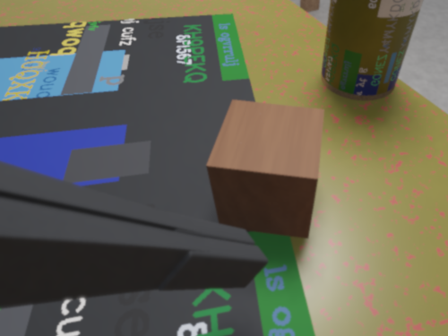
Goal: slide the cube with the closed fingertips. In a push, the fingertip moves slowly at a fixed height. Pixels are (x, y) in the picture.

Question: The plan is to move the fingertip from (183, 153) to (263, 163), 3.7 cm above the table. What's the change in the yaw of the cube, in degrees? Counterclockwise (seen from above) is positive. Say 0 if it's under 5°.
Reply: 28
